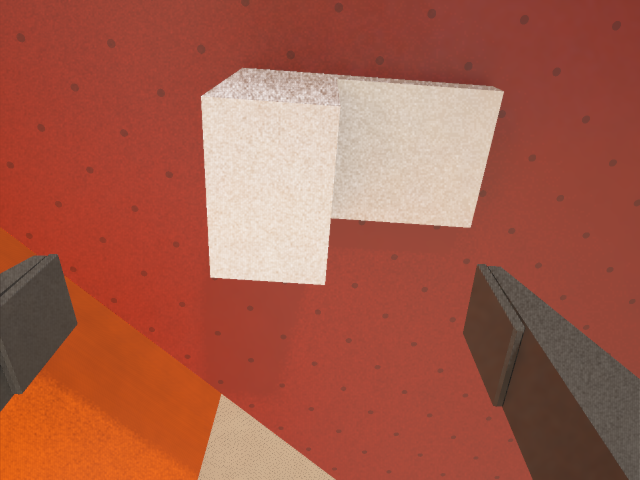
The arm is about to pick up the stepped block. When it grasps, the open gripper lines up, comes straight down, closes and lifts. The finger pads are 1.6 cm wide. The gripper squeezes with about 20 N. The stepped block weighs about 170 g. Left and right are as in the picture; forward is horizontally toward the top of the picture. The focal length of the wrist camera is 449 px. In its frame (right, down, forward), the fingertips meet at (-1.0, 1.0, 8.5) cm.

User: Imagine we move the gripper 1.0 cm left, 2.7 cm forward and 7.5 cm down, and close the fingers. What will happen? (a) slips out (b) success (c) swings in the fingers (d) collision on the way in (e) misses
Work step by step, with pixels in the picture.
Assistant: Open fingertips: (140, 84) and (383, 89)
Their height above the table: 4.4 cm
Way in: clear.
The fingers overlap it by 2.2 cm from their tips.
Width at the pads: 3.7 cm
Once gripped, the pads press on it head-on.
Weight: about 170 g
Center of mass: (314, 162), 3.0 cm horizontally from the middle of where it's gripped
The pads can hold that.
Answer: b

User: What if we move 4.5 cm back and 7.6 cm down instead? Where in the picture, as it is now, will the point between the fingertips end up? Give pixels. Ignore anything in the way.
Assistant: (297, 282)

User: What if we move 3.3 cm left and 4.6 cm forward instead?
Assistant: (24, 24)

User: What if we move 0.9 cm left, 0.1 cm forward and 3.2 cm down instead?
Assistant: (246, 218)

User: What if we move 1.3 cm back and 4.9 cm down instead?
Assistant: (290, 238)
